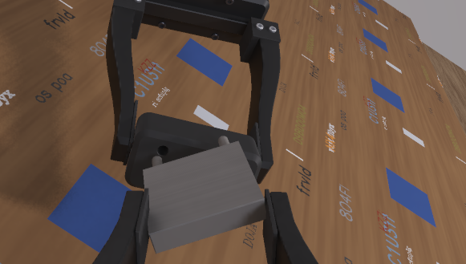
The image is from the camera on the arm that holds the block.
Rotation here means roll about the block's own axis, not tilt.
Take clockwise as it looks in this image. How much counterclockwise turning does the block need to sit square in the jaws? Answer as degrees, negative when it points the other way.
-14

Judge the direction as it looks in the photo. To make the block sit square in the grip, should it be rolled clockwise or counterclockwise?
Clockwise

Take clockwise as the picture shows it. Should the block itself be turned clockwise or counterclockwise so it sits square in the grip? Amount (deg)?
14° clockwise
